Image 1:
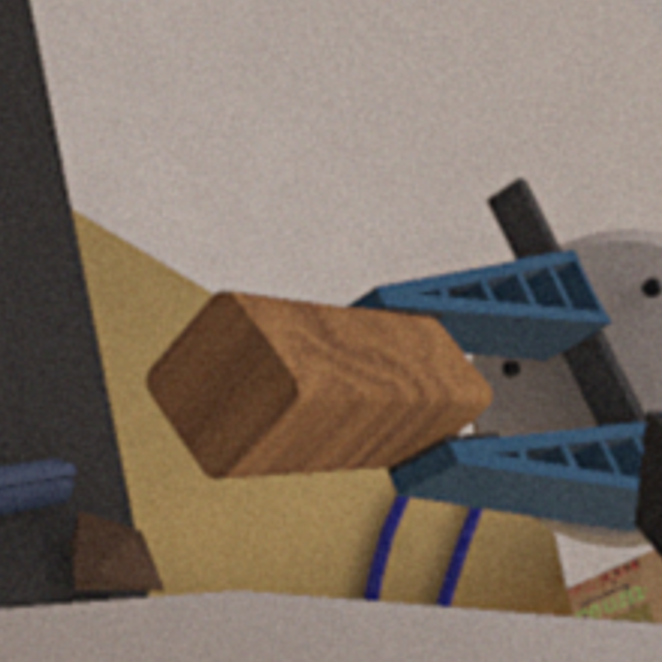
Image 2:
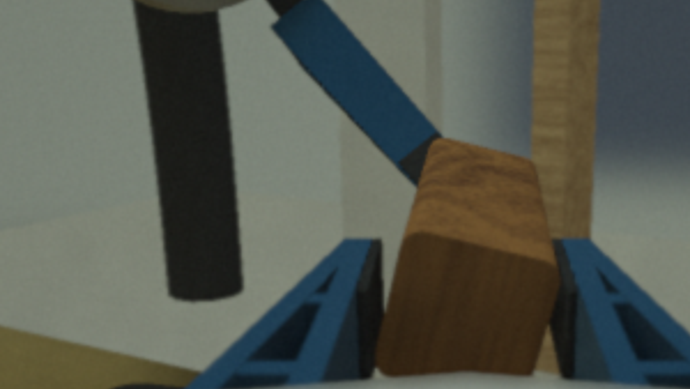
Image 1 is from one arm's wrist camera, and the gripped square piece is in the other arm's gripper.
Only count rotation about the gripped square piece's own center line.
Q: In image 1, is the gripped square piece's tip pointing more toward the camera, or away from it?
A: Toward

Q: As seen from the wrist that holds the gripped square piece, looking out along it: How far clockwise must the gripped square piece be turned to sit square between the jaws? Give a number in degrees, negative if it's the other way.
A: -14
